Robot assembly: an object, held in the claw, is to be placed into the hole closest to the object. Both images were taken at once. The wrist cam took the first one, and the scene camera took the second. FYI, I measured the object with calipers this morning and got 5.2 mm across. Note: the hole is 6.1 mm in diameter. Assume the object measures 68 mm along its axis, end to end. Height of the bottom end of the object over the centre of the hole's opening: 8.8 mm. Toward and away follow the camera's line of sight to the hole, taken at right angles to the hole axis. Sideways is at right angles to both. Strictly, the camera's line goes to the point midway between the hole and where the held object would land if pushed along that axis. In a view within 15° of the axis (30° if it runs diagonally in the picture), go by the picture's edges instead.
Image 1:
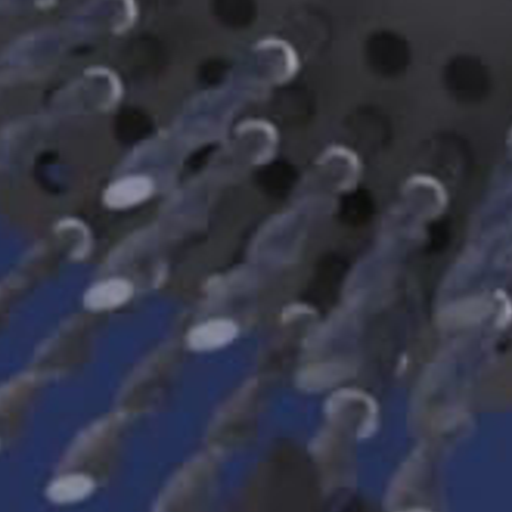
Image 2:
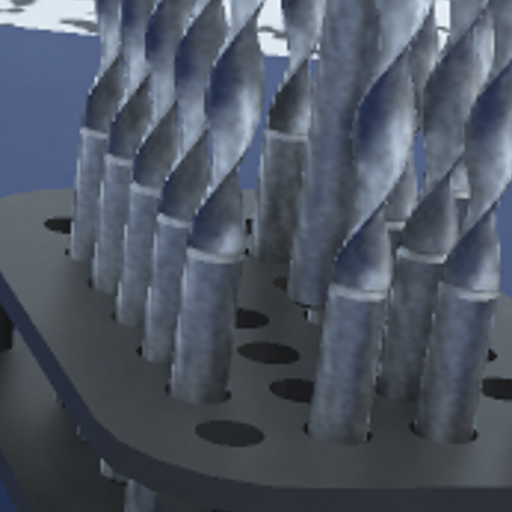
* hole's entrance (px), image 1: [428, 230]
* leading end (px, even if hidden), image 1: [412, 262]
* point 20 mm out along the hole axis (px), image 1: [387, 307]
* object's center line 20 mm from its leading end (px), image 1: [375, 356]
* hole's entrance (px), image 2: [301, 391]
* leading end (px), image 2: [314, 301]
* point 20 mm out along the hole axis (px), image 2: [332, 180]
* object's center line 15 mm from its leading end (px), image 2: [337, 141]
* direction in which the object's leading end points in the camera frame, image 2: [-0.04, 0.87, 0.49]
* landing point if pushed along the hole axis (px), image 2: [301, 391]
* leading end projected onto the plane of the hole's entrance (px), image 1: [429, 231]
